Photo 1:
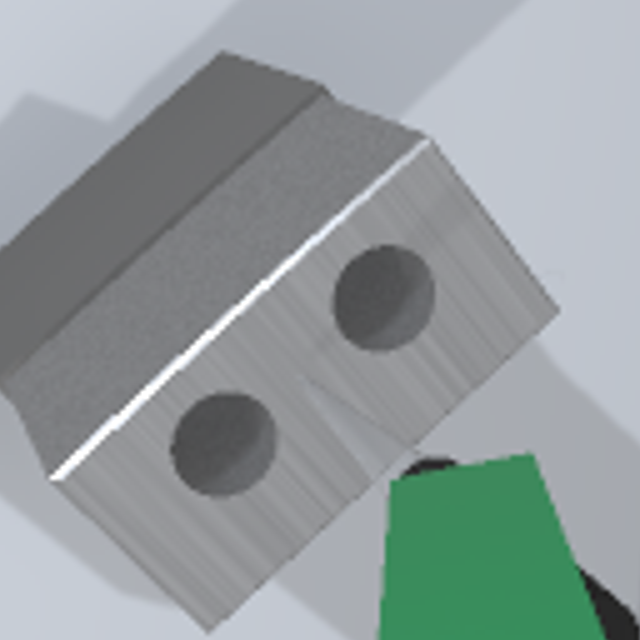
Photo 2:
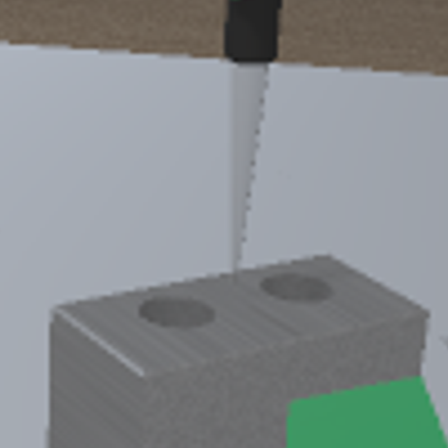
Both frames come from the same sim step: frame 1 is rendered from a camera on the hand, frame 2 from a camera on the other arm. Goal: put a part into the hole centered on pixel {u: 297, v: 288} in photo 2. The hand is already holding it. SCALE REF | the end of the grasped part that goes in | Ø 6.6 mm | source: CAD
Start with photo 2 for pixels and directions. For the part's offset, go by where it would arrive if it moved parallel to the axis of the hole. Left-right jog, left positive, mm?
-12 mm
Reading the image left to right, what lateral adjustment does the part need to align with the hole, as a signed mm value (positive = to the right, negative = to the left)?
+12 mm
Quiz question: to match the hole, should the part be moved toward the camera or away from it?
Away from it
